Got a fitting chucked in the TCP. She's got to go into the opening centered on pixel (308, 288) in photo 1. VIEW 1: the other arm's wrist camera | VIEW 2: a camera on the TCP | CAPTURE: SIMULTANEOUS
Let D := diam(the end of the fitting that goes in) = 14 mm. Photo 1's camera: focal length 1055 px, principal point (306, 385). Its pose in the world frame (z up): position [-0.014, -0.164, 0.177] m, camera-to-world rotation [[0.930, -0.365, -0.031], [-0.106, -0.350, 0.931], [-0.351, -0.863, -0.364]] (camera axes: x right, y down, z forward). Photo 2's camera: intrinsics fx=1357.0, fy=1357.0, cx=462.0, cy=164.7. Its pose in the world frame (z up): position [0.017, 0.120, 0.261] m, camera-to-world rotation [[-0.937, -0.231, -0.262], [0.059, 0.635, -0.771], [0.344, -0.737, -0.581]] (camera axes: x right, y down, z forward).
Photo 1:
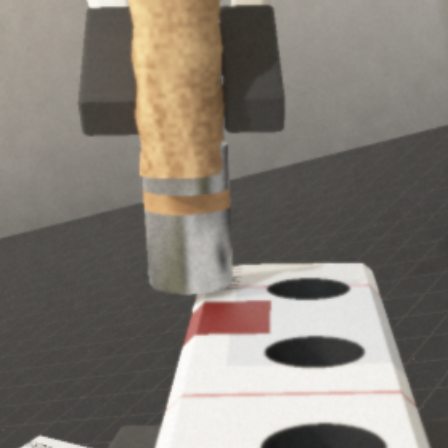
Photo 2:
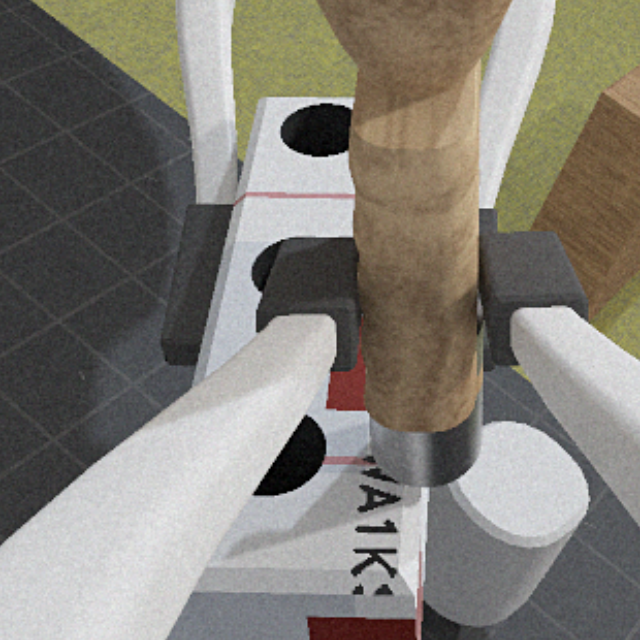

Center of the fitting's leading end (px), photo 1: (191, 283)
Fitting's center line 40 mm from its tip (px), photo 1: (178, 34)
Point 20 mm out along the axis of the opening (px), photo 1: (307, 170)
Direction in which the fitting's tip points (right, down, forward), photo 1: [0.01, 0.94, 0.35]
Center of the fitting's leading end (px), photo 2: (426, 444)
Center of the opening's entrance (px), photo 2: (270, 450)
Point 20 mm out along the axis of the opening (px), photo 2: (255, 341)
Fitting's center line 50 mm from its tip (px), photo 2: (418, 133)
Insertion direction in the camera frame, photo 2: [0.00, 0.77, 0.64]
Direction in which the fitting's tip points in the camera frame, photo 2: [0.00, 0.77, 0.64]
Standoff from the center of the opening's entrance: 1 mm
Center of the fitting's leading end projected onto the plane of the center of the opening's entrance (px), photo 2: (426, 451)
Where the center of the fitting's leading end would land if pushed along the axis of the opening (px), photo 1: (191, 291)
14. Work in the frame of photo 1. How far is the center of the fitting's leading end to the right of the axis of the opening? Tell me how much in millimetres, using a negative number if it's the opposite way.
-20
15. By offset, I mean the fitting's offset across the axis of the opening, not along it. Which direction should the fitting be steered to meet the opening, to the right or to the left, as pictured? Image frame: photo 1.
It should be steered to the right.
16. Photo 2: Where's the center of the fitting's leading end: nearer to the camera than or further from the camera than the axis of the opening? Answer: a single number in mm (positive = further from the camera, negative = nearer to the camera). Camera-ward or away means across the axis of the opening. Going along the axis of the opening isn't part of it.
-3
